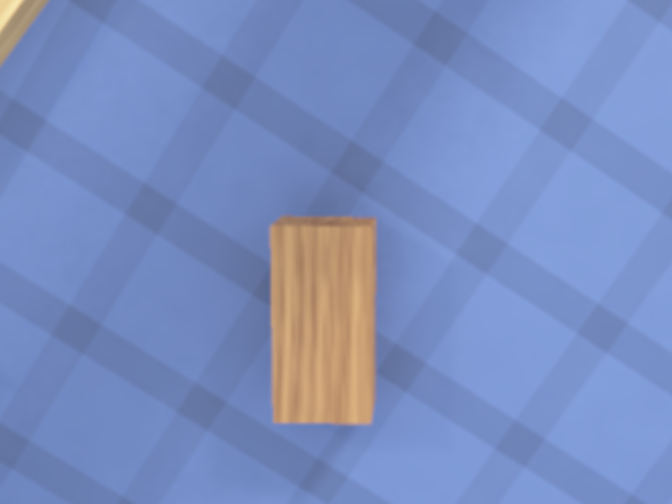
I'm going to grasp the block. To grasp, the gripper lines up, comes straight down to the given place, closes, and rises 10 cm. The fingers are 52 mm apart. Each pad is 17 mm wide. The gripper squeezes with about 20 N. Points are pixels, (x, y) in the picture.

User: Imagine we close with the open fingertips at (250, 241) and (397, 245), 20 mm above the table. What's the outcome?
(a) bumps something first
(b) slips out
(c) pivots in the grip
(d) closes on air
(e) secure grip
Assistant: e
